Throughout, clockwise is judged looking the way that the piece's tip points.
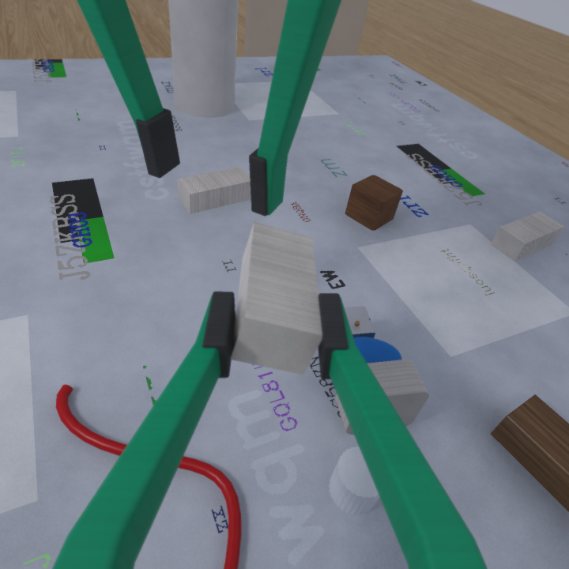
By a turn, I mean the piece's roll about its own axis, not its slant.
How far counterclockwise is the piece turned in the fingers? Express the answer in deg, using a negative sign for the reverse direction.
-16
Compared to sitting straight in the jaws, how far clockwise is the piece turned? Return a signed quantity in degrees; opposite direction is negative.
16
